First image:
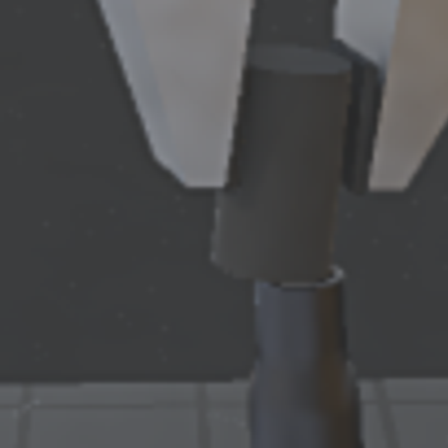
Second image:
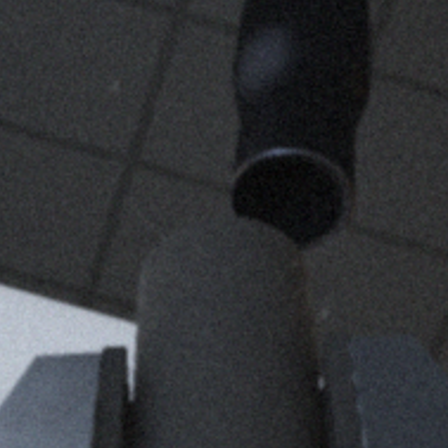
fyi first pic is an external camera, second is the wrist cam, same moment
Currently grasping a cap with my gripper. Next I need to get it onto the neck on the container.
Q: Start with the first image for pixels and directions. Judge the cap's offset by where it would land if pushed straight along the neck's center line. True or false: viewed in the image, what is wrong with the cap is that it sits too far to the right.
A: False
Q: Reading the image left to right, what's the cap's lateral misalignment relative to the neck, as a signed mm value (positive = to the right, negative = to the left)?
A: -3 mm
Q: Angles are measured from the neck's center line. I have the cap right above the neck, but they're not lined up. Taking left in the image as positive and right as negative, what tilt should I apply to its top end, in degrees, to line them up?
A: 8°
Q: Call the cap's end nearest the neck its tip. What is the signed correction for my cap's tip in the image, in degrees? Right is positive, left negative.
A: 8°
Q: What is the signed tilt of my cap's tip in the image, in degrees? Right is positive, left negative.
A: -8°
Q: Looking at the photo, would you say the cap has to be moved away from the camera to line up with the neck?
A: Yes
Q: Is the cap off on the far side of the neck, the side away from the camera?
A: No
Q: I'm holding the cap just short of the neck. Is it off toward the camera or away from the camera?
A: It's off toward the camera.
